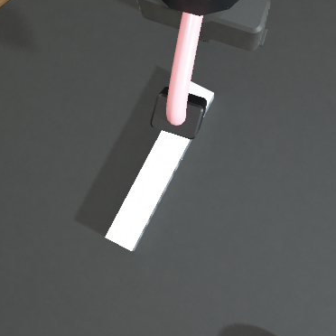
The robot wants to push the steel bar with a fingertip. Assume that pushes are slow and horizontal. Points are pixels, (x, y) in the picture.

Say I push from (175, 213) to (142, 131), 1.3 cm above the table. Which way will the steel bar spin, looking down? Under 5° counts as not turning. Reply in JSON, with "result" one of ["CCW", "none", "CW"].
{"result": "CW"}
